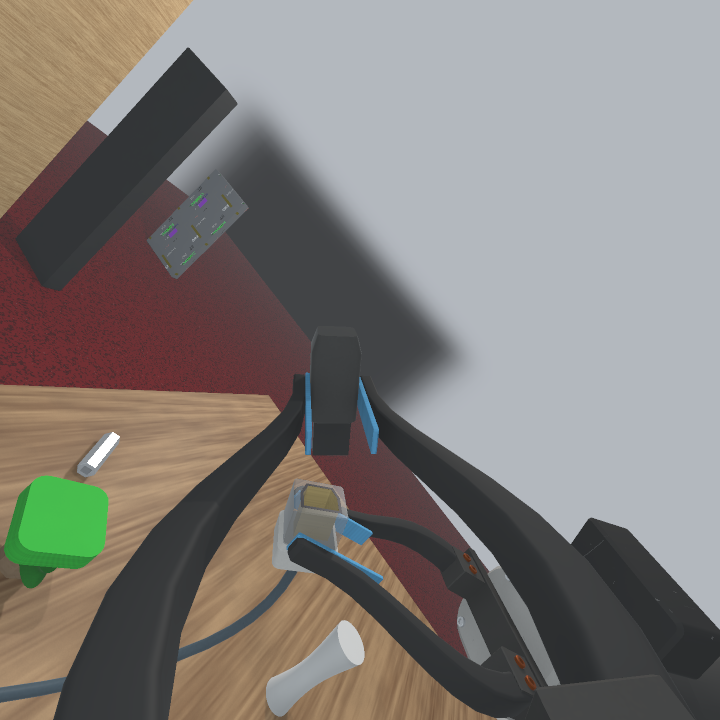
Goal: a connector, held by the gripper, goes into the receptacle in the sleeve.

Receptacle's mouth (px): (320, 497)
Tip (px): (329, 447)
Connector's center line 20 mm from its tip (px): (332, 400)
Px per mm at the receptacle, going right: 2.6
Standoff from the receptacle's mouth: 20.0 mm
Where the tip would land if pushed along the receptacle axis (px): (314, 489)

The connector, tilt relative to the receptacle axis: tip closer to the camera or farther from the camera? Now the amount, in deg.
5° farther

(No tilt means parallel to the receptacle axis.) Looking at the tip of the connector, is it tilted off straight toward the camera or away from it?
Away

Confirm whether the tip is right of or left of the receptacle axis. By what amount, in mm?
3.4 mm left

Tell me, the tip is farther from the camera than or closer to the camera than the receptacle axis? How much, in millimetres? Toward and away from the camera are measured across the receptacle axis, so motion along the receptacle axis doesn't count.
3.5 mm farther

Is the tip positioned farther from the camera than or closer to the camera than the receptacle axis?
Farther

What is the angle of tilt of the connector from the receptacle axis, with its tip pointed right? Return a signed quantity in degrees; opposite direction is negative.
14
